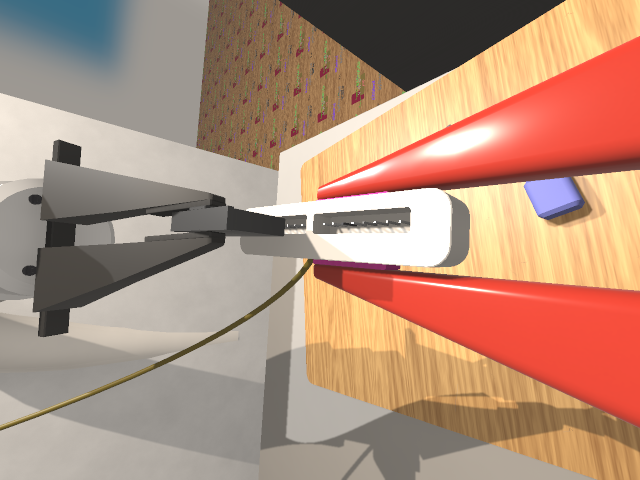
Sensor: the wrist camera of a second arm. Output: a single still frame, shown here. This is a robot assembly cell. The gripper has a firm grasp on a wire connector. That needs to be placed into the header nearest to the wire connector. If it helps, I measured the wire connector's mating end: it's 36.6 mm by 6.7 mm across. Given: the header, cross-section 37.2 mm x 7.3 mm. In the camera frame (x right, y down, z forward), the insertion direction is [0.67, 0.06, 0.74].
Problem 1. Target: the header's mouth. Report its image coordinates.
[274, 225]

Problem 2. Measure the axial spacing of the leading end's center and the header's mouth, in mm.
7.9 mm

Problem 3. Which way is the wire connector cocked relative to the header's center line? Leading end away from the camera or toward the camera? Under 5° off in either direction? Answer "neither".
neither

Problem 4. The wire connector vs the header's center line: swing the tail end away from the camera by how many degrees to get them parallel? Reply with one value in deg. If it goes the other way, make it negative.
2

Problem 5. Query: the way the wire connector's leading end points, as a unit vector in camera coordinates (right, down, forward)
[0.64, 0.09, 0.76]

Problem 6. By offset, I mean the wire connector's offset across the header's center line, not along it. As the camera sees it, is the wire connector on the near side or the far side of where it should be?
the far side

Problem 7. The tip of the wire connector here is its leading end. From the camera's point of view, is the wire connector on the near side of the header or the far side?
The far side.

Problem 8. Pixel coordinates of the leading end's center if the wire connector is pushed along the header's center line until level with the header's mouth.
[269, 230]

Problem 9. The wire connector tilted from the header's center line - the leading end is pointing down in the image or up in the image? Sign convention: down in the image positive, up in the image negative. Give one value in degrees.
1

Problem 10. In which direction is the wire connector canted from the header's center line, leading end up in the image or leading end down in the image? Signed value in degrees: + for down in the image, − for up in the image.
1

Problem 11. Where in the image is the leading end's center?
[254, 228]

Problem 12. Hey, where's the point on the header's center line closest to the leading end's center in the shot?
[259, 223]

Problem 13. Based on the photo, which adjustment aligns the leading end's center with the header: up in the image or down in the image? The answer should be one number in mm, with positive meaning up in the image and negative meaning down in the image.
2.2

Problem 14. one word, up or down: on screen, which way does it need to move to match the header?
up

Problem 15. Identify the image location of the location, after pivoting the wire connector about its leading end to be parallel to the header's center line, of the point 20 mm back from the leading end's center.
[206, 222]

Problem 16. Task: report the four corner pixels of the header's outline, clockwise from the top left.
[249, 218], [307, 214], [306, 234], [248, 234]

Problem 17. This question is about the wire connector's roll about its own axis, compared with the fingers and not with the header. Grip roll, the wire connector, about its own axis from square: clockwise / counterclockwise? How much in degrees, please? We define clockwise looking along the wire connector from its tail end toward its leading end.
Clockwise, 4°
